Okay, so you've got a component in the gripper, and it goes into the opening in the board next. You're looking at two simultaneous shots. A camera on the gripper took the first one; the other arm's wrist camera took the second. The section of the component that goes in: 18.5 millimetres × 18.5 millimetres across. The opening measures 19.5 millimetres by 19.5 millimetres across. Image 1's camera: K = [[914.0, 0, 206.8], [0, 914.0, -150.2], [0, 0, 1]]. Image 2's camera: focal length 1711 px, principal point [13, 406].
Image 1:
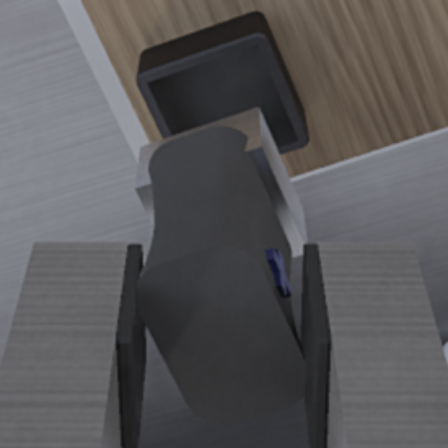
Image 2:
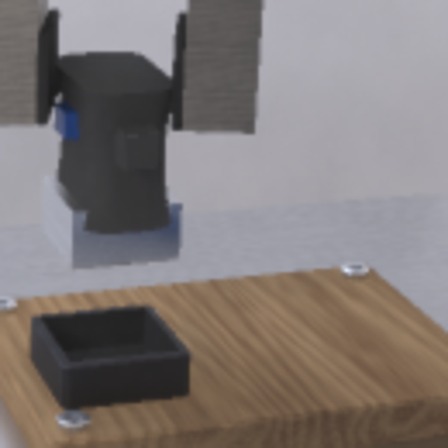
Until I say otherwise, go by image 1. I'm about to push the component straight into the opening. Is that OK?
Yes. It's lined up and straight, so push it straight in.

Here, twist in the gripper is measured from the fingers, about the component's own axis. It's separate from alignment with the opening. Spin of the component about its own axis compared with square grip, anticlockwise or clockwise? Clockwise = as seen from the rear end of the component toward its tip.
anticlockwise

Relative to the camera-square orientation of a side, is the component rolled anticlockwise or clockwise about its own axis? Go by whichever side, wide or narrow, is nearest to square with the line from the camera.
anticlockwise

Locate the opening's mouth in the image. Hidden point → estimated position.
[223, 112]

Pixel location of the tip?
[222, 174]

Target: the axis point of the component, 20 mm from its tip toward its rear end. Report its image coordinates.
[223, 274]

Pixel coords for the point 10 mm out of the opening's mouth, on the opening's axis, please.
[223, 149]

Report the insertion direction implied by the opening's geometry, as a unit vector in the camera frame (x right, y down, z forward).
[0.01, -0.30, 0.95]

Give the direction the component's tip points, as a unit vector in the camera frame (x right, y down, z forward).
[0.01, -0.30, 0.95]

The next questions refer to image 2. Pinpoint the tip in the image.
[109, 246]

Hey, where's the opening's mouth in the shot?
[108, 333]

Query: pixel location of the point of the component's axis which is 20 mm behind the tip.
[112, 132]

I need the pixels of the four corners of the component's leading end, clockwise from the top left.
[45, 233], [143, 224], [175, 260], [74, 269]

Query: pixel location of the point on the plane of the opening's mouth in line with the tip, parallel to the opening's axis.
[107, 333]

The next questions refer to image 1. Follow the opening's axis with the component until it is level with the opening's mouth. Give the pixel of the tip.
[222, 111]

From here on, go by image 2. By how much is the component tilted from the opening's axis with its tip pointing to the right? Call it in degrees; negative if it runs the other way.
0

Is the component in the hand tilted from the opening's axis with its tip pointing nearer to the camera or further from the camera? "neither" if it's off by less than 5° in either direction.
neither

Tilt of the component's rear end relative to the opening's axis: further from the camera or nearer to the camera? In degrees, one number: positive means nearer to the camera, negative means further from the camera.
0
